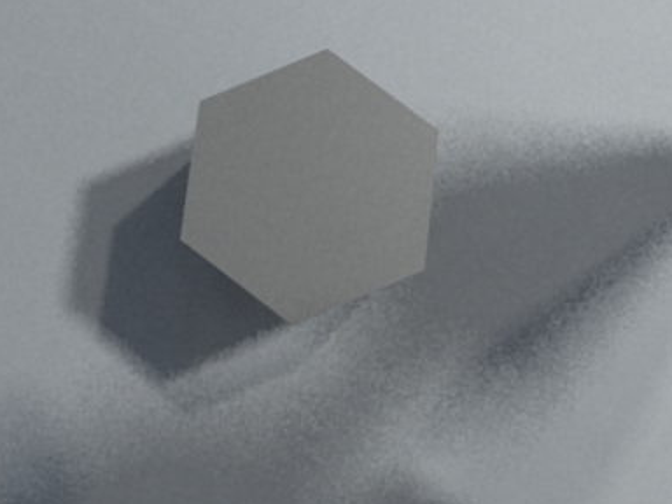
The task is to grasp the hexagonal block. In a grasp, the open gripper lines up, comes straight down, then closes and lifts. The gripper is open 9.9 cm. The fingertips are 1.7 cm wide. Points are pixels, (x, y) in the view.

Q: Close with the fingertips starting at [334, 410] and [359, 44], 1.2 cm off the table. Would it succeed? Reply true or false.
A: true
